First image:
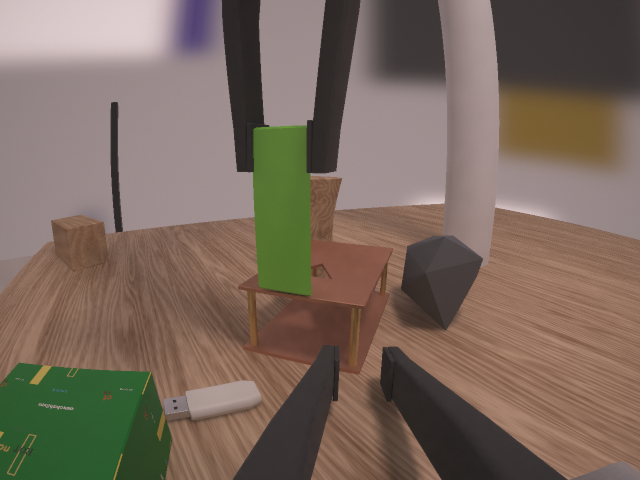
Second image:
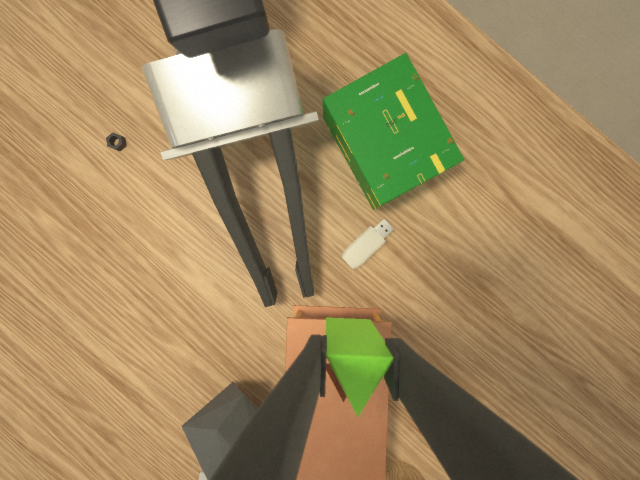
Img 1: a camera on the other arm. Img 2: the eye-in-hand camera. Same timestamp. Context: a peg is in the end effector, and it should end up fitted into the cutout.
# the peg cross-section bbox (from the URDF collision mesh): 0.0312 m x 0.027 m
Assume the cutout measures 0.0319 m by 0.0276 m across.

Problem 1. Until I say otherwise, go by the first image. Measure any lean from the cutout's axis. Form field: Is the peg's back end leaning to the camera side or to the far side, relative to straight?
The back end leans 3° to the camera side.

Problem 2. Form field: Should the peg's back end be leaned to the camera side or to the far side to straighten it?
The back end should be leaned 3° to the far side.

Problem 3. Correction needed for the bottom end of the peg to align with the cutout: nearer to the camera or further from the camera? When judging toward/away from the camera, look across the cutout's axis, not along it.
further

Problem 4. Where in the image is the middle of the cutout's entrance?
x=313, y=271

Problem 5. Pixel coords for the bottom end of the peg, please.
x=290, y=286

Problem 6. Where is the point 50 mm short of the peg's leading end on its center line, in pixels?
x=288, y=198

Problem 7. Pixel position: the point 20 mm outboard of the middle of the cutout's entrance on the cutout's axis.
x=313, y=241

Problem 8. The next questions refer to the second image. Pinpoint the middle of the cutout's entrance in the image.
x=344, y=377

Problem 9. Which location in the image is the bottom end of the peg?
x=347, y=330

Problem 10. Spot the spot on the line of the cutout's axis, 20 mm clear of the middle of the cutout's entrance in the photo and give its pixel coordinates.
x=345, y=390

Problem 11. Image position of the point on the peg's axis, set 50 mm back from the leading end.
x=353, y=352

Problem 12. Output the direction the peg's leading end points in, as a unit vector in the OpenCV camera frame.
[0.03, 0.05, 1.00]

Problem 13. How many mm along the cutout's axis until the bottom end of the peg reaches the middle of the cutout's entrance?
1.7 mm

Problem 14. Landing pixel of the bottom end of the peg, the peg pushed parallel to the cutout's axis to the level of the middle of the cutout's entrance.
x=347, y=330

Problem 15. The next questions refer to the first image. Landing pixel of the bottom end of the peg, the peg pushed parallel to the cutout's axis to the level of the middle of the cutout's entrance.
x=291, y=289
